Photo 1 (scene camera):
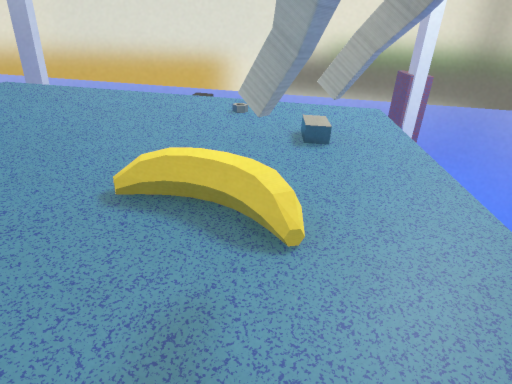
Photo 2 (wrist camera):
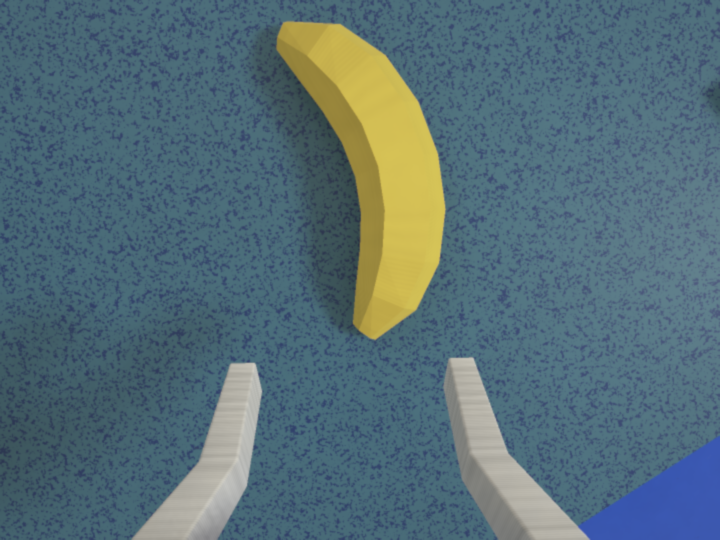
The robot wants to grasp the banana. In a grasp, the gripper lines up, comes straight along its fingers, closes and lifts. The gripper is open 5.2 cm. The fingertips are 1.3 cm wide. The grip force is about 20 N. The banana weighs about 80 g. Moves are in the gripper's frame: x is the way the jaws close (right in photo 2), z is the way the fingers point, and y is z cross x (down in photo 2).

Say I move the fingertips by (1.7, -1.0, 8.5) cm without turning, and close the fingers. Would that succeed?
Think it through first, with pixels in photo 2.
Open fingertips: (326, 188) and (454, 186)
Their height above the table: 1.6 cm
Way in: clear.
The fingers overlap it by 2.1 cm from their tips.
Width at the pads: 3.4 cm
Once gripped, the pads press on it about 10° from head-on.
Weight: about 80 g
Center of mass: (379, 170)
The pads can hold that.
Answer: Yes.

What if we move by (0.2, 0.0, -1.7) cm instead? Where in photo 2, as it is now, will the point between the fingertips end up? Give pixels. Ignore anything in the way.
(360, 431)

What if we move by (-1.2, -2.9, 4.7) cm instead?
(312, 199)
